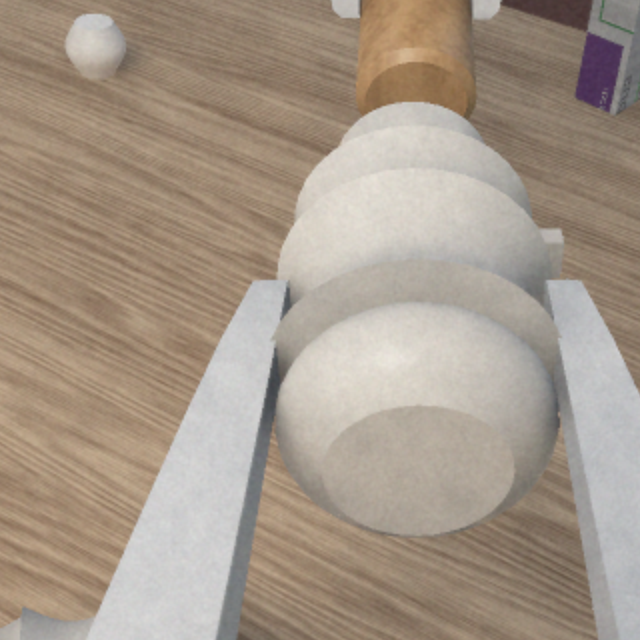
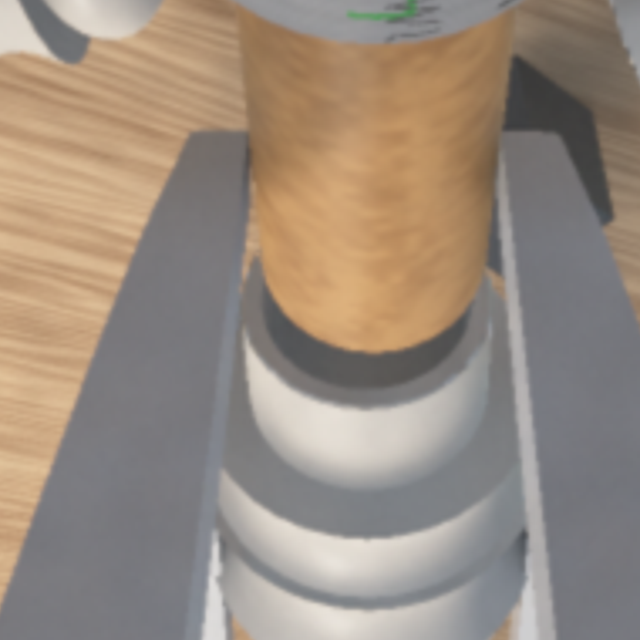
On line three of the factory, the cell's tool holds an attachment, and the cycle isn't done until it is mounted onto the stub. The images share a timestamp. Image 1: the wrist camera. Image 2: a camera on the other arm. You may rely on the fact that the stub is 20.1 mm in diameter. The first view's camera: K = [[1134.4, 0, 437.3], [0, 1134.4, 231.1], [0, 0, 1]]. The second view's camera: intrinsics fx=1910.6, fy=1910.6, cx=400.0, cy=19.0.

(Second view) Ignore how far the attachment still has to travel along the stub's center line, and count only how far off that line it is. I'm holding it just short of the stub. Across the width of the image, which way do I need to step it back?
To the right.
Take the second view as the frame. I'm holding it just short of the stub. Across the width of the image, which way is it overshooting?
To the left.
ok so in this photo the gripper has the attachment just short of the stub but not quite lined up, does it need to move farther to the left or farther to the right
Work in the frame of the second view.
farther to the right
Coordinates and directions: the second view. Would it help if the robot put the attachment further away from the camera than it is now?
No
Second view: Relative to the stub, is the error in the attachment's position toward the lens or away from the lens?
Away from the lens
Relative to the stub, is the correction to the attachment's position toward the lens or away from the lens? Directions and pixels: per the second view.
Toward the lens
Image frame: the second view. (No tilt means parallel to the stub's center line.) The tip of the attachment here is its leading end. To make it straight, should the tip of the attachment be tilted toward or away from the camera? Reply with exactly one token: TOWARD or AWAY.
TOWARD
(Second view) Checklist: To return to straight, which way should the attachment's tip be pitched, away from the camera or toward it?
The tip should be pitched 9° toward the camera.
